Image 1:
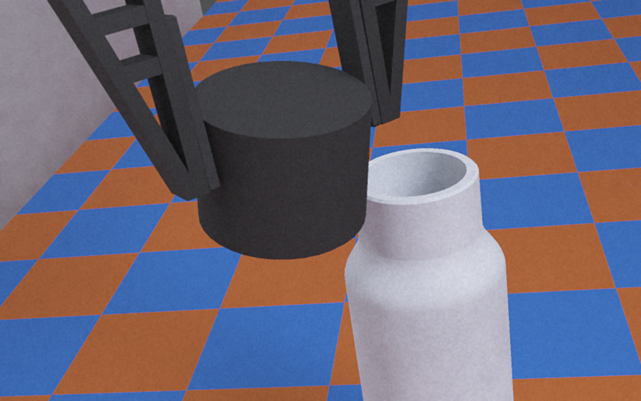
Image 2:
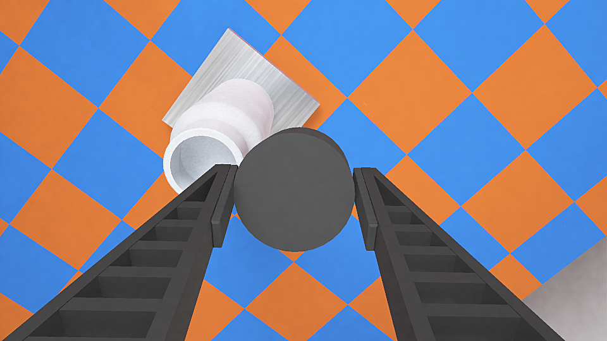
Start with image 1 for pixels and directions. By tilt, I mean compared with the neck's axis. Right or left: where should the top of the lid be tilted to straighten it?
left

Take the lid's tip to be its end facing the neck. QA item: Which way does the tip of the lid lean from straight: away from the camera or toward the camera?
The tip leans 6.3° away from the camera.

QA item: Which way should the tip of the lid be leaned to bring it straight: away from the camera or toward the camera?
The tip should be leaned 6.3° toward the camera.

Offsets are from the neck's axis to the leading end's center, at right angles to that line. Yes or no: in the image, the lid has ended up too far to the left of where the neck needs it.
Yes

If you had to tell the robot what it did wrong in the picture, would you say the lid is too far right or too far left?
I'd say it's too far left.

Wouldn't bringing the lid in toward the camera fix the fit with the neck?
No
